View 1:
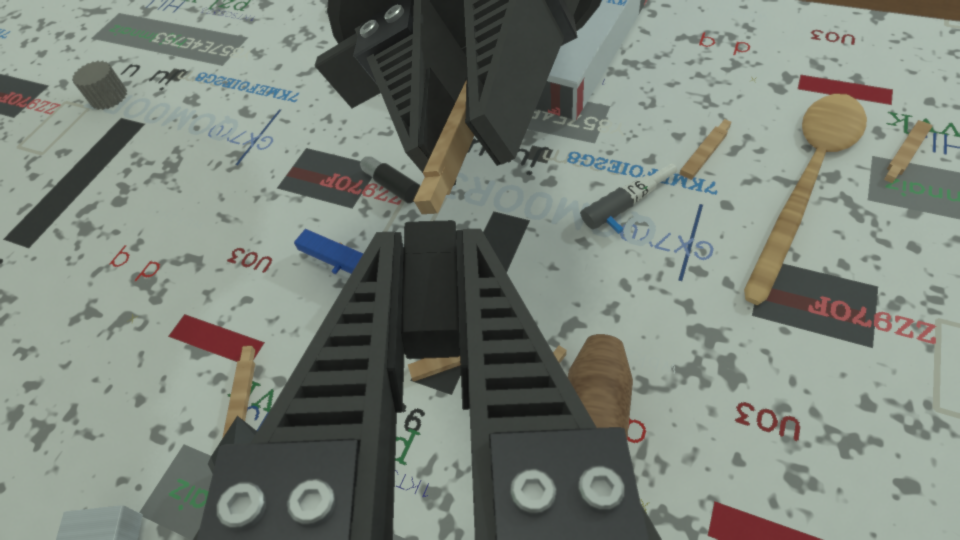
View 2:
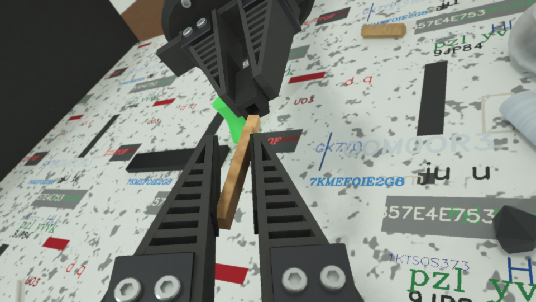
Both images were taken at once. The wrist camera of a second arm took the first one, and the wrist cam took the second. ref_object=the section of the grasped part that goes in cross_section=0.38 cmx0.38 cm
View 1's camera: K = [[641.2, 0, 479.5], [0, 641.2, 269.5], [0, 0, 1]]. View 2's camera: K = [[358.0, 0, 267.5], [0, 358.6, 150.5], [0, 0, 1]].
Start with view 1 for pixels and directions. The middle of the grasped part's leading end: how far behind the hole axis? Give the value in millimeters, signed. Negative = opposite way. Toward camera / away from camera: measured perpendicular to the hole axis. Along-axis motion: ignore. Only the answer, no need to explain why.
-0.6

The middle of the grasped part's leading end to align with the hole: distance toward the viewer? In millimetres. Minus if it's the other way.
-0.6

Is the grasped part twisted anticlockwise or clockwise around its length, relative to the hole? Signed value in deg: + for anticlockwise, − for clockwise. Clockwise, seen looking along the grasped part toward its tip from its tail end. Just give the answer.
-21.7

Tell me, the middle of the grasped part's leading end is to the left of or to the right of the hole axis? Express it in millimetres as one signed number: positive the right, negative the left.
-1.1

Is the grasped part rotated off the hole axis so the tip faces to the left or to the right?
Left
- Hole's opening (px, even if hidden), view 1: (431, 235)
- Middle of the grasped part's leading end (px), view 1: (425, 207)
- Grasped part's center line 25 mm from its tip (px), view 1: (461, 126)
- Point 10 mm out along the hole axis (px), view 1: (431, 197)
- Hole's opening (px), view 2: (252, 110)
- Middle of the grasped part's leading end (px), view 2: (254, 118)
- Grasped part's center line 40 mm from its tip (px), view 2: (223, 219)
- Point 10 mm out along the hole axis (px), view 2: (253, 126)
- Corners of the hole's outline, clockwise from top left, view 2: (244, 108), (254, 103), (260, 111), (250, 116)
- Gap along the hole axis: 6.7 mm
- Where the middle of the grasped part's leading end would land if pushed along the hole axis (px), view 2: (254, 107)
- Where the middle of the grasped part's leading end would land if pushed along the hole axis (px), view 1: (425, 233)
